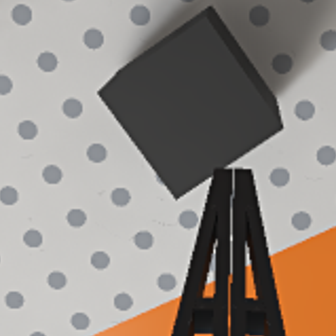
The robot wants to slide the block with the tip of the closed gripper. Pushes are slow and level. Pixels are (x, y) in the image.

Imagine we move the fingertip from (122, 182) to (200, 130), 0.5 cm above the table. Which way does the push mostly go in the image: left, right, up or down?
right

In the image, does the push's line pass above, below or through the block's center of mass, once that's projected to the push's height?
Below it

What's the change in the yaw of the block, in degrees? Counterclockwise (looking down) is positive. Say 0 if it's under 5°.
20
